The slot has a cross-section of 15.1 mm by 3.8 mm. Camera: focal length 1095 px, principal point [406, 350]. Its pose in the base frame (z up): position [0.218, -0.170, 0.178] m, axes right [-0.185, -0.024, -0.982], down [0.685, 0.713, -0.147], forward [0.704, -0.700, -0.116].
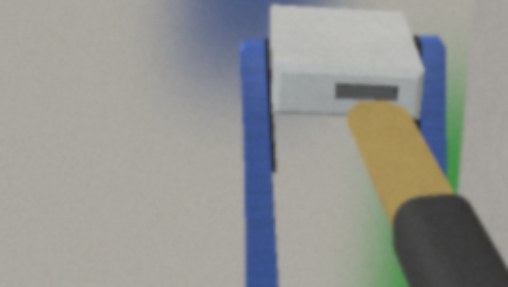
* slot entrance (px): [366, 92]
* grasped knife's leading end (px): [370, 103]
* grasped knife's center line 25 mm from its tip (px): [391, 145]
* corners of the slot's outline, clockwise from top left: [335, 83], [398, 86], [397, 101], [334, 99]
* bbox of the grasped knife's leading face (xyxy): [357, 100, 384, 107]
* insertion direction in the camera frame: [-0.11, -0.56, 0.82]
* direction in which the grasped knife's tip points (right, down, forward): [-0.20, -0.54, 0.82]
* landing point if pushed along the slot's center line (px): [366, 86]
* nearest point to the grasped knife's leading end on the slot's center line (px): [370, 110]
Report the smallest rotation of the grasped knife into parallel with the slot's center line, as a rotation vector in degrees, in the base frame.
[5, 1, -2]
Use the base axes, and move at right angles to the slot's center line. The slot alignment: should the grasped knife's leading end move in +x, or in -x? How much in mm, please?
1.6 mm +x
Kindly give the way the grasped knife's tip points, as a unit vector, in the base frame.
[0.25, -0.95, 0.18]
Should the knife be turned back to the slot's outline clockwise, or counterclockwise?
clockwise
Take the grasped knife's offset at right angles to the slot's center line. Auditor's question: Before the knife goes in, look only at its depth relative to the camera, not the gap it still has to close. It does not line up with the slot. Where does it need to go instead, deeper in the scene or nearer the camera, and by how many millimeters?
Deeper in the scene, 1.6 mm
